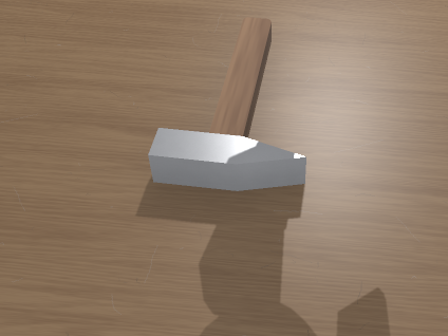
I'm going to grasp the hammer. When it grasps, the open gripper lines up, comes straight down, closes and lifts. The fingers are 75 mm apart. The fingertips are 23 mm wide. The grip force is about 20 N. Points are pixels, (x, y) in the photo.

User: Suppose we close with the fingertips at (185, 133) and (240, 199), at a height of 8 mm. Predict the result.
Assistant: It's held firmly, and lifts cleanly.
